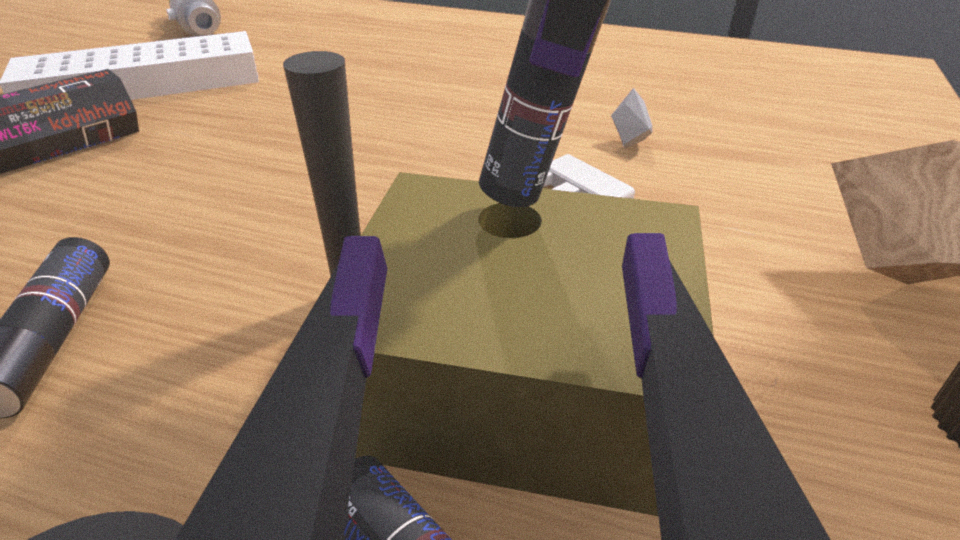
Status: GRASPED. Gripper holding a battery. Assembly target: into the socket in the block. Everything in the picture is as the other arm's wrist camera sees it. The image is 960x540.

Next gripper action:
Swing the battery's rear end 13° left, pivoting on its leading end. Shift the battery 0.7 mm right and 2.4 mm to the near side. Then push it straight in.
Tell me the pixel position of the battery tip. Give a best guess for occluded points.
(508, 189)
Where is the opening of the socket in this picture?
(509, 219)
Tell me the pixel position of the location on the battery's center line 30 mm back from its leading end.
(539, 94)
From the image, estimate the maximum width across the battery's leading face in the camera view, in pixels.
63 px
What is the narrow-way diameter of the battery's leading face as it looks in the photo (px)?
33 px
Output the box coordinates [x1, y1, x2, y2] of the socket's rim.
[478, 202, 541, 238]
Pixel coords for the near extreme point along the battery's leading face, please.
(508, 206)
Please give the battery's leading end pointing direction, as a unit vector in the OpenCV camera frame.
[-0.24, 0.74, 0.62]
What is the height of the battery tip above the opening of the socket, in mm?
9.0 mm
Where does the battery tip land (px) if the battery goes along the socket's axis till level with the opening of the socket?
(507, 214)
